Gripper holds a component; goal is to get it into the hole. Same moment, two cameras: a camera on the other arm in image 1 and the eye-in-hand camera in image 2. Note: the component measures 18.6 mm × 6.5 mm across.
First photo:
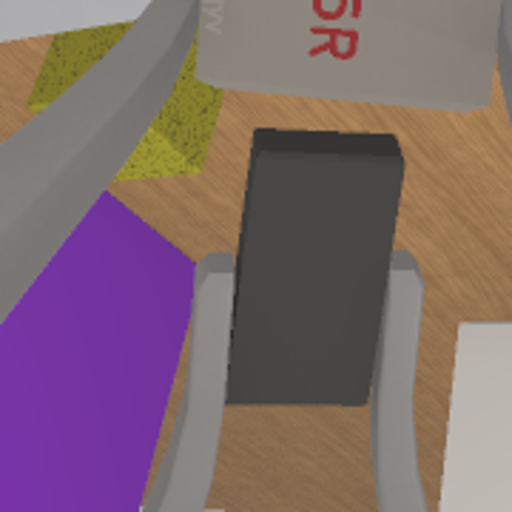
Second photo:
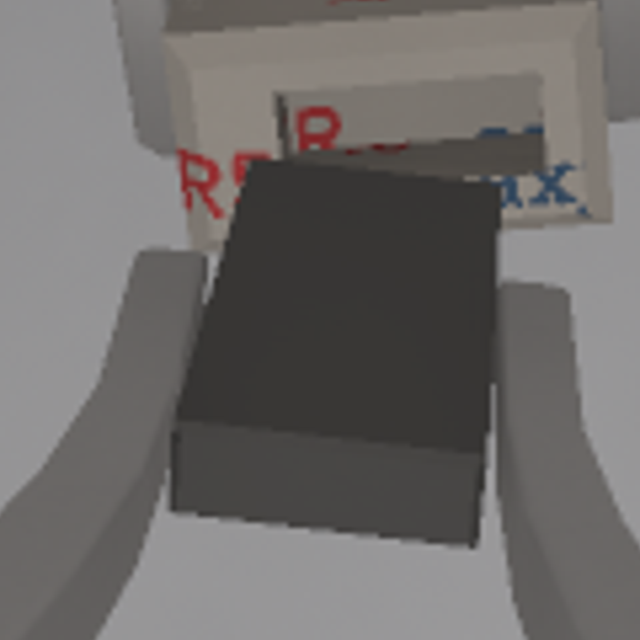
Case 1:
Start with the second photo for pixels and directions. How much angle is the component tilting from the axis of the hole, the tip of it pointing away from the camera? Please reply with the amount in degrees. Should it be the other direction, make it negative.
-2
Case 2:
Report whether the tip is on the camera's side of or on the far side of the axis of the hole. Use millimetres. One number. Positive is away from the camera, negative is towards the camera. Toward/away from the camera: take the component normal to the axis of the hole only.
1.6
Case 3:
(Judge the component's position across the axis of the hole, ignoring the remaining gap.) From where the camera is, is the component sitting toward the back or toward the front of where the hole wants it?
back
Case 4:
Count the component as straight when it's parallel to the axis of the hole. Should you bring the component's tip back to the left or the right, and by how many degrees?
The left, 3°
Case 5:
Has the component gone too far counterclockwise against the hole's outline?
No
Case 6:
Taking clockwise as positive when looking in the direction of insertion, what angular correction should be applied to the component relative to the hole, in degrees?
-10°
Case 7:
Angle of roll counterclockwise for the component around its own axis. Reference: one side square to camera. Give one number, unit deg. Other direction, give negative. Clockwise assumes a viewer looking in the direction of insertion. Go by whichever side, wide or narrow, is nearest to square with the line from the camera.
4
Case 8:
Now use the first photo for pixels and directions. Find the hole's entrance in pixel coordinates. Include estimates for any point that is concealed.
[358, 75]
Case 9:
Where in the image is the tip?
[329, 142]
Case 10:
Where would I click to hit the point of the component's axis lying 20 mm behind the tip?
[308, 284]
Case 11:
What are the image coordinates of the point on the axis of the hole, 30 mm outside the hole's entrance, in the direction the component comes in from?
[336, 297]
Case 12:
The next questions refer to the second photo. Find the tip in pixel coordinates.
[372, 205]
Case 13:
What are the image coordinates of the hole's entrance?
[410, 133]
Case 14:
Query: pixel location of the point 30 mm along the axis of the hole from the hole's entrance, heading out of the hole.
[402, 326]
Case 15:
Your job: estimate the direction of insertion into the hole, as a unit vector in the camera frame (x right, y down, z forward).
[0.03, -0.29, 0.96]
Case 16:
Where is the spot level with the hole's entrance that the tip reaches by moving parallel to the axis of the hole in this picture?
[377, 149]
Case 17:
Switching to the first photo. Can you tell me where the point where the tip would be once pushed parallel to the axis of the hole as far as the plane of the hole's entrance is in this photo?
[336, 69]
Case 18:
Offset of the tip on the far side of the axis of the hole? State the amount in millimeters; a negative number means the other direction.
1.2
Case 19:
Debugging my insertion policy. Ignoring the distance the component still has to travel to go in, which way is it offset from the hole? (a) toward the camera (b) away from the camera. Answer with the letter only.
b
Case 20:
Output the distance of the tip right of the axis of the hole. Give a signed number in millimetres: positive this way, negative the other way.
-2.8
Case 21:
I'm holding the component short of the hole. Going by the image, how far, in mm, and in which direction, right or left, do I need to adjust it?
2.8 mm, right
